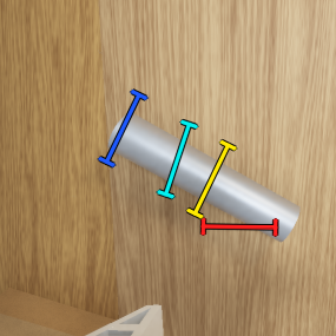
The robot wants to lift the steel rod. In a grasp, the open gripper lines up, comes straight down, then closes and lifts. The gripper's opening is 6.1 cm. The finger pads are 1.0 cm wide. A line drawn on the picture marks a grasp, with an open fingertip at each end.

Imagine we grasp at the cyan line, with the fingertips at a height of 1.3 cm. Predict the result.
It swings in the fingers, since they grip too far from its center of mass.
